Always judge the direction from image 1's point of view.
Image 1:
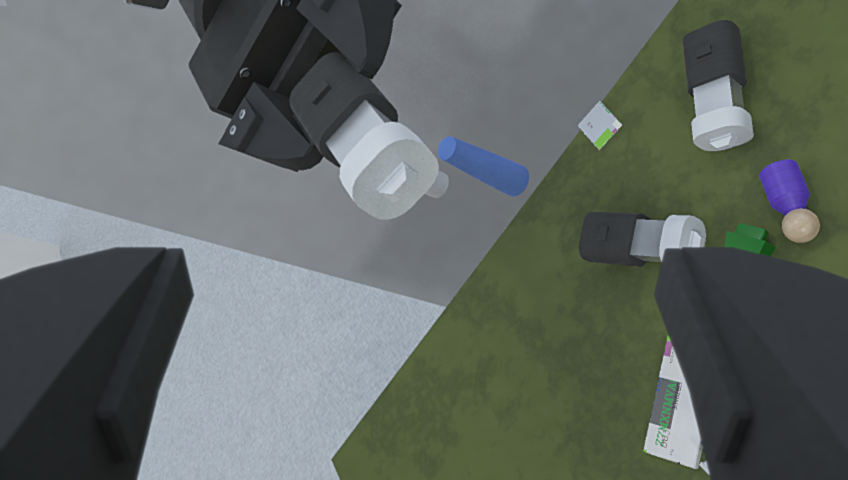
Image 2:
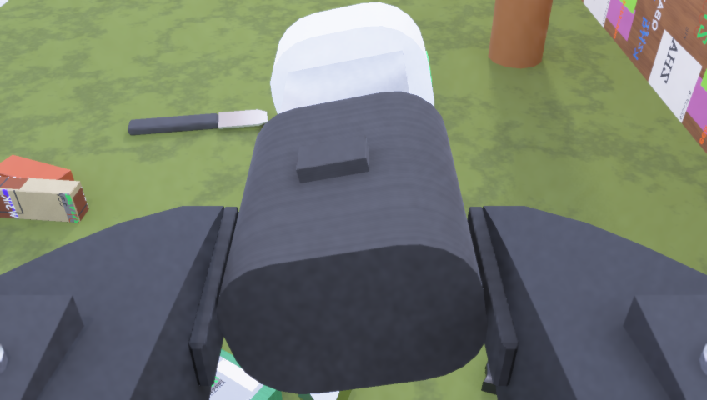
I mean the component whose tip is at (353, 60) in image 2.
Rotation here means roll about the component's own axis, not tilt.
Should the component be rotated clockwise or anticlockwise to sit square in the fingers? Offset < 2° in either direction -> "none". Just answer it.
Anticlockwise
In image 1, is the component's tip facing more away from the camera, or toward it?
Toward
